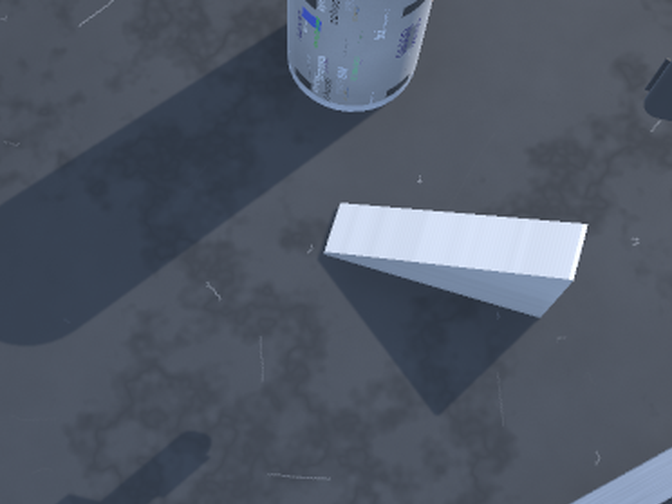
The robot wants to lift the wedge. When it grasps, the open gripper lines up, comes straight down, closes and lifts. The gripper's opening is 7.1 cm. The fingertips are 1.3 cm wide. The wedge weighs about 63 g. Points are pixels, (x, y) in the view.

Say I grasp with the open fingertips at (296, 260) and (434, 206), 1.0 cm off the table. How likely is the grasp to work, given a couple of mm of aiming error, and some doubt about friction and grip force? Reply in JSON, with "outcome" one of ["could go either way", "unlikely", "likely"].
{"outcome": "unlikely"}
